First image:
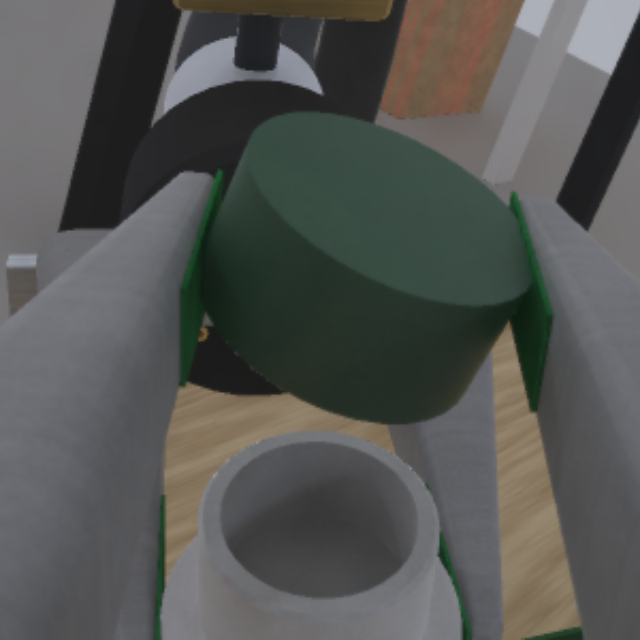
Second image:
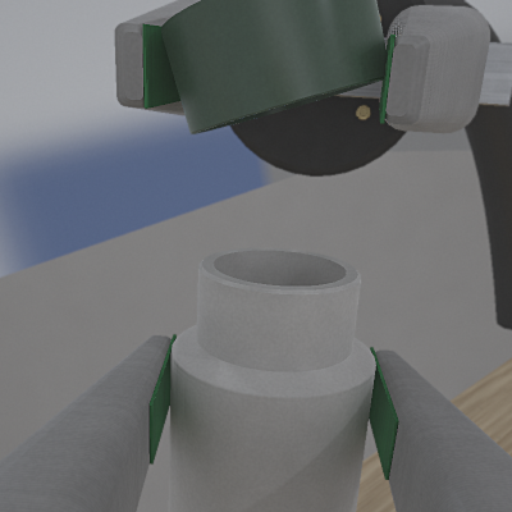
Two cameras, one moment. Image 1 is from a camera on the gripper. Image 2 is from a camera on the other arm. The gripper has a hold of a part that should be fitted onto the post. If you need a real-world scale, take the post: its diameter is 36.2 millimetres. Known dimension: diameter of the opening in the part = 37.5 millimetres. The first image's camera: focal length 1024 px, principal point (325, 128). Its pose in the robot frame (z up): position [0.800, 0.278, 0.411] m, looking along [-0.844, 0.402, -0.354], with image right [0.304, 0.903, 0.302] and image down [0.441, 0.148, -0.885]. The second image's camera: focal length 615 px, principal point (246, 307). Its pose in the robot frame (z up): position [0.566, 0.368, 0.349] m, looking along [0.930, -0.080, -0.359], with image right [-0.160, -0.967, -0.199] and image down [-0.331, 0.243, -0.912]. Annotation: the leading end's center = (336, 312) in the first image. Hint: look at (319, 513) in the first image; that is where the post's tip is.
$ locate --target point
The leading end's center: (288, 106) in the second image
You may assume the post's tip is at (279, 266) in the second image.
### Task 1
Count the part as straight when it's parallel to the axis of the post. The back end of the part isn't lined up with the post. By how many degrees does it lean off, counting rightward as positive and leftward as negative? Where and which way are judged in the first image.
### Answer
+19°
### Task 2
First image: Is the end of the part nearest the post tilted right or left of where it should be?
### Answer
left
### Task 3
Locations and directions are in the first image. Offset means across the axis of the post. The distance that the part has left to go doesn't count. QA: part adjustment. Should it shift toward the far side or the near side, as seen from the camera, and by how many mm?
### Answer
Near side, 3.9 mm
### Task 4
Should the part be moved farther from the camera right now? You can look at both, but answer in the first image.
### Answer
No
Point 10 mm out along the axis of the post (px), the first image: (323, 463)
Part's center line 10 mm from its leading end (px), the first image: (364, 256)
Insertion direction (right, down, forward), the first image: [-0.06, 0.89, 0.45]
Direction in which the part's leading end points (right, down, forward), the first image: [-0.38, 0.82, 0.42]
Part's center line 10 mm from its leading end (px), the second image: (276, 54)
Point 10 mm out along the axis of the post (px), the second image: (283, 222)
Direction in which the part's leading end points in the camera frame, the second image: [0.26, 0.93, 0.26]
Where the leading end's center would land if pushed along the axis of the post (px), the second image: (276, 270)
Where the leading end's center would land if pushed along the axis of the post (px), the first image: (321, 493)
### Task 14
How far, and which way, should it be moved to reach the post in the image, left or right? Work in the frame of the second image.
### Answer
0.6 mm right
